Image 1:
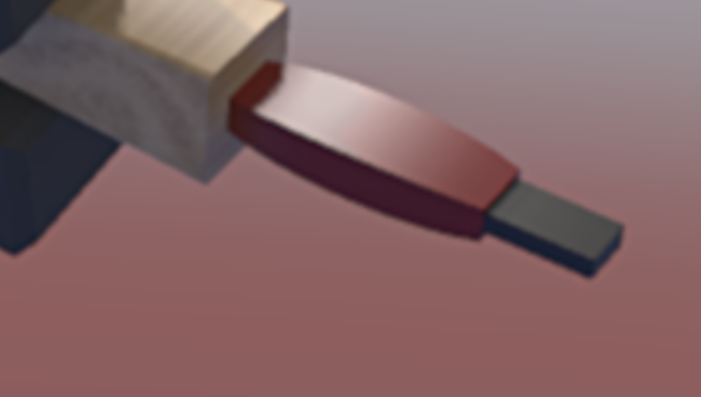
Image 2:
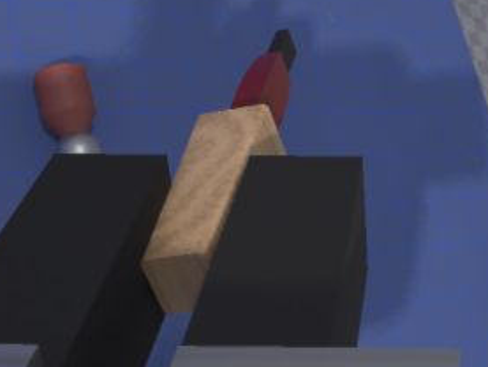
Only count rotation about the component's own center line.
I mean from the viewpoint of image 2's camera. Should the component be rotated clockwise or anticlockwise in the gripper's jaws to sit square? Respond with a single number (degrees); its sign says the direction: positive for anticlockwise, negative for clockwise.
-13.1
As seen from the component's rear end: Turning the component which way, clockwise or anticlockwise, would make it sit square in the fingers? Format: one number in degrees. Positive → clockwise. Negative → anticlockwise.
+13.1
